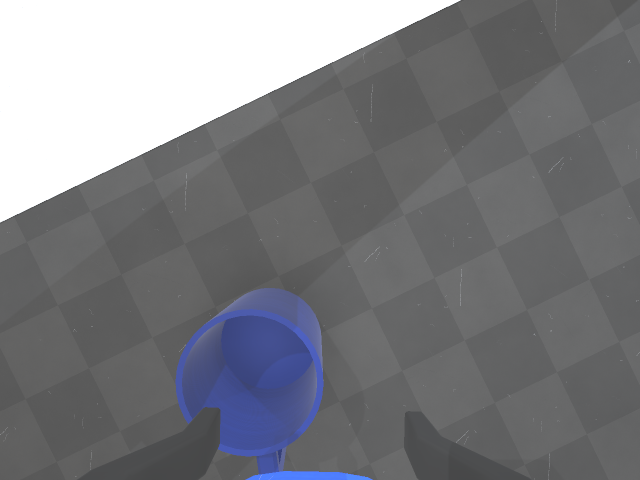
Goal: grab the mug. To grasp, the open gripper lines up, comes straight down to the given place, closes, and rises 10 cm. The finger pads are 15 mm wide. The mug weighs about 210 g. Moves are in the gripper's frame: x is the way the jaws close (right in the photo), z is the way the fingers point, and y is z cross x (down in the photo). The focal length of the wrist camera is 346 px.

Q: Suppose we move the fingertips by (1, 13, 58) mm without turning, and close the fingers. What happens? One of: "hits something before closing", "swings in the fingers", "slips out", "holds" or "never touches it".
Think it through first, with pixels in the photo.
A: Open fingertips: (252, 391) and (378, 394)
Their height above the table: 90 mm
Way in: clear.
Between the pads: nothing. They close 8 mm short of it.
Answer: never touches it
